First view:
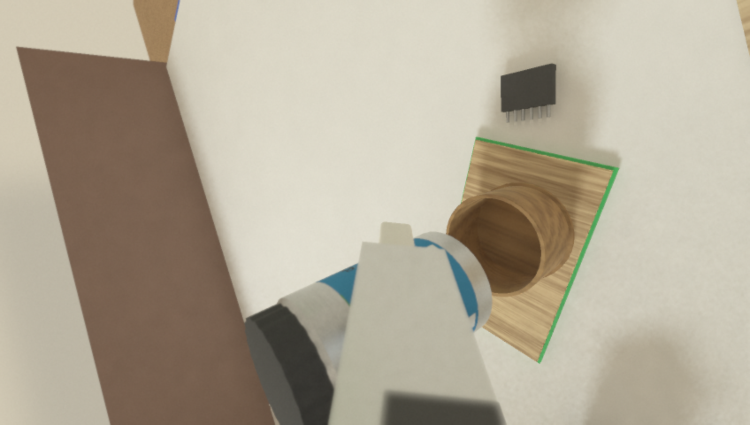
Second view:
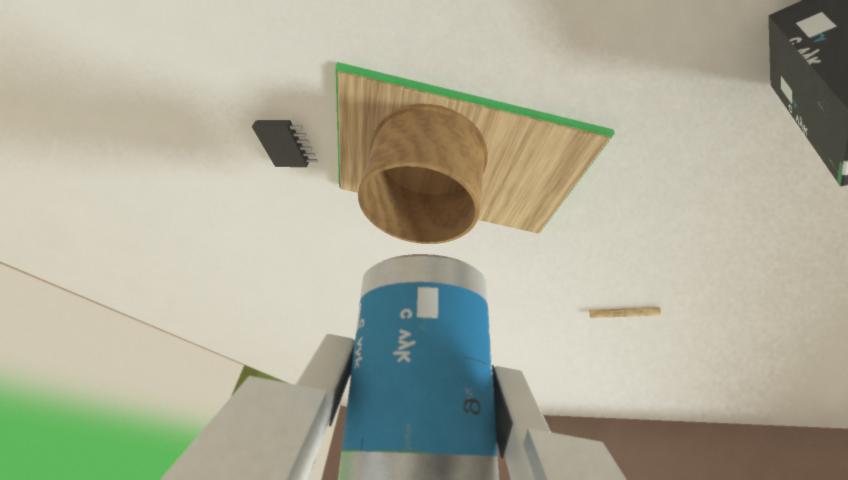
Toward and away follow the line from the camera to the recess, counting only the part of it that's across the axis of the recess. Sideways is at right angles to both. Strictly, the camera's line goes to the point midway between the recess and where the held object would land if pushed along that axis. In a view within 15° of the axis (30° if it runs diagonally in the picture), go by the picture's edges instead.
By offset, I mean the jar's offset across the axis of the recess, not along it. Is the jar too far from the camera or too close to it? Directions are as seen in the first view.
Too far from the camera, by 7.7 mm.
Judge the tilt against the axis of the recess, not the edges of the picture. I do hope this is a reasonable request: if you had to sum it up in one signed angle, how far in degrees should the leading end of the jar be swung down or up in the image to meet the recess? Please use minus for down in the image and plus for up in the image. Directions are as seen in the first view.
-2°
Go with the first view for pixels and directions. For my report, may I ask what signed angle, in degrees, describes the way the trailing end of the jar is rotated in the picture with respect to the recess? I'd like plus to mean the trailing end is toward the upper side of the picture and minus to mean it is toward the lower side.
-2°
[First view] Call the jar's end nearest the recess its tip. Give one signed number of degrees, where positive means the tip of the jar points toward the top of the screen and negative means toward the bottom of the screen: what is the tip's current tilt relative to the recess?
2
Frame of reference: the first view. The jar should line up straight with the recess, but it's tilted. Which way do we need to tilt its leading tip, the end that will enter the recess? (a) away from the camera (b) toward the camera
a
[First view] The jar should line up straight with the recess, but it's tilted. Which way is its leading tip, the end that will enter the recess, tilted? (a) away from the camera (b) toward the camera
b
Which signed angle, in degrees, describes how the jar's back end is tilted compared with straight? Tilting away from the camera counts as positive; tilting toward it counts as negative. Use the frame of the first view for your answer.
+8°
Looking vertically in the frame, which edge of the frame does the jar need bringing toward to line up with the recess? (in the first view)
The top edge
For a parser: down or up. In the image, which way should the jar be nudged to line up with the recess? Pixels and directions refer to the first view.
up
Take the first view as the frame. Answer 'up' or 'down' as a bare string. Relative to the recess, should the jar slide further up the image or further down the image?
up
